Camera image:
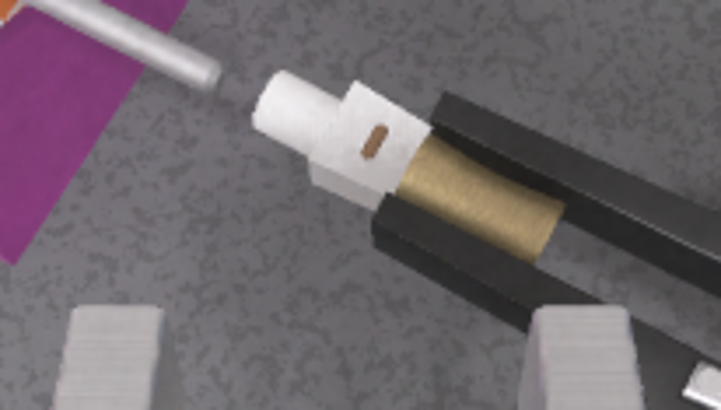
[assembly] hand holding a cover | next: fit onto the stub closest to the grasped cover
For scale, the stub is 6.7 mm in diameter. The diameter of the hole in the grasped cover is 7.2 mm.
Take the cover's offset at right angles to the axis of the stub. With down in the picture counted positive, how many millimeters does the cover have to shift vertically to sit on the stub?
1.1 mm
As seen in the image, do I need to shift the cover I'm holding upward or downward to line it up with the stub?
downward
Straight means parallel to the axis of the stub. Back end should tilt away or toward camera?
toward
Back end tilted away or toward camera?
away
